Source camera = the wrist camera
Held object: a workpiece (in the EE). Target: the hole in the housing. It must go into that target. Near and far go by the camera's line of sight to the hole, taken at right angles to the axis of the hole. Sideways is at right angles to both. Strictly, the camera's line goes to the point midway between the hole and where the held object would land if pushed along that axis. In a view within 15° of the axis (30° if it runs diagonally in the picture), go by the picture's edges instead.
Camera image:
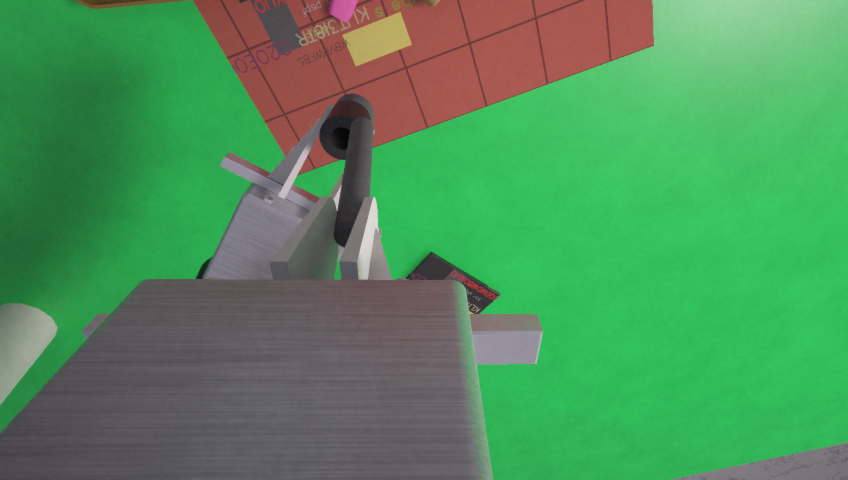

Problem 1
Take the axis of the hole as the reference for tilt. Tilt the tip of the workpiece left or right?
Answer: Right
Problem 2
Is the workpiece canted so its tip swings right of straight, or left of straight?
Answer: Left
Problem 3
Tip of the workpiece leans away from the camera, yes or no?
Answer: No
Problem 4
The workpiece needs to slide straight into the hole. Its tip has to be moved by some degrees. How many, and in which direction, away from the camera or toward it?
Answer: 3 degrees, away from the camera.
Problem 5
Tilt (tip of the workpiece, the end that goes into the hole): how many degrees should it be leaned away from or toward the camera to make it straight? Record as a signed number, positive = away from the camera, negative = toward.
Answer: 3°
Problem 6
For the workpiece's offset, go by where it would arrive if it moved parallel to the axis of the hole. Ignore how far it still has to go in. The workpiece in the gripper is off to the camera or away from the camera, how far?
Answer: To the camera, 9.7 mm.
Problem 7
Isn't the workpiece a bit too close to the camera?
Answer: Yes
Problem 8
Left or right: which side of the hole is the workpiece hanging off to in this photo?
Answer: right
